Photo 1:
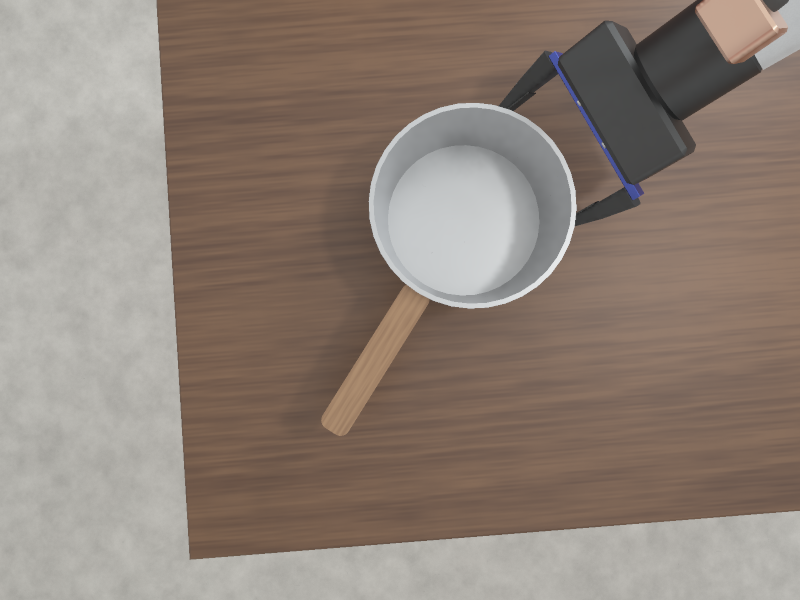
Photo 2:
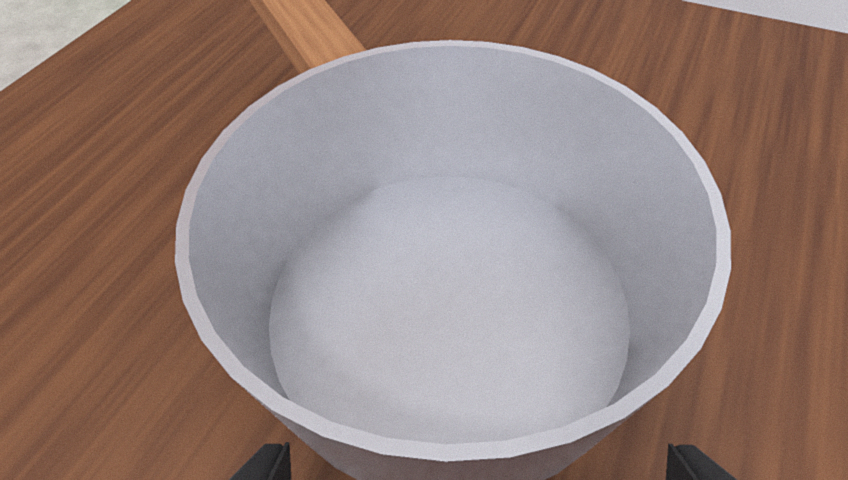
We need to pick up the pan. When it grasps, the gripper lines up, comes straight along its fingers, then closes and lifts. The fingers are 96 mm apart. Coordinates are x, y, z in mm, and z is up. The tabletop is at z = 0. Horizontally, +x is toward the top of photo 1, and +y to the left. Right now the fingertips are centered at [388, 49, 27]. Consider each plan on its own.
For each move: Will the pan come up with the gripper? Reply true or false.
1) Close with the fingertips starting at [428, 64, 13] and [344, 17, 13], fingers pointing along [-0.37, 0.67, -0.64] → false
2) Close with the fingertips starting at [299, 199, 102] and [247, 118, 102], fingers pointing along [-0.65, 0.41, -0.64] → false
